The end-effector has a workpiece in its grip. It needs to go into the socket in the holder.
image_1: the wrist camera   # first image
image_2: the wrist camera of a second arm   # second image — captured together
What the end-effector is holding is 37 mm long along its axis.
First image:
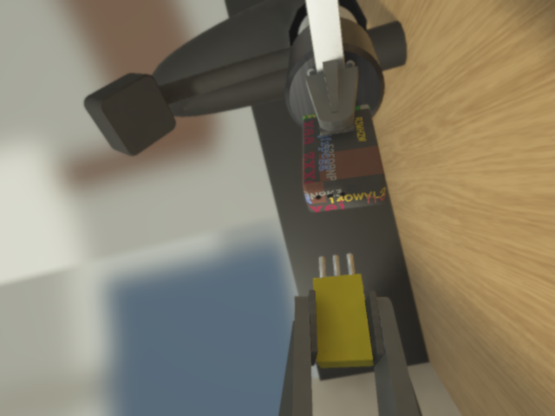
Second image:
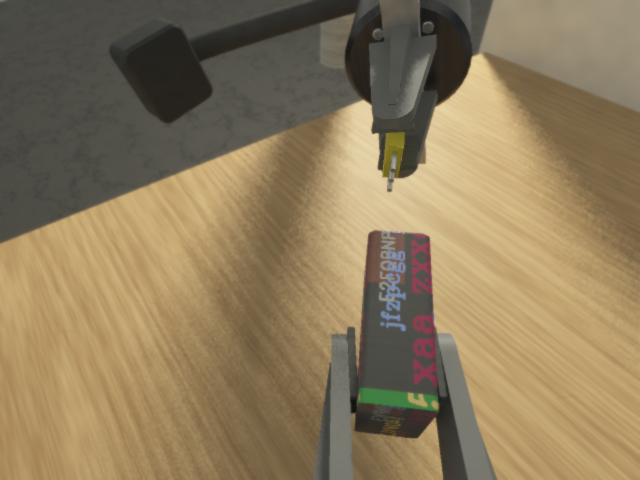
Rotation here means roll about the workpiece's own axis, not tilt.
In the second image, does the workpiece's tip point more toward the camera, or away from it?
Toward
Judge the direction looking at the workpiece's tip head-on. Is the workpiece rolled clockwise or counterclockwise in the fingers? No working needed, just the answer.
Clockwise
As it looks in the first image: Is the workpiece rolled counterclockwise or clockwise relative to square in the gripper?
Counterclockwise
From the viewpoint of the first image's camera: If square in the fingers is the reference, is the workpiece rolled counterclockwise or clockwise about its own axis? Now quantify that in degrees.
13° counterclockwise
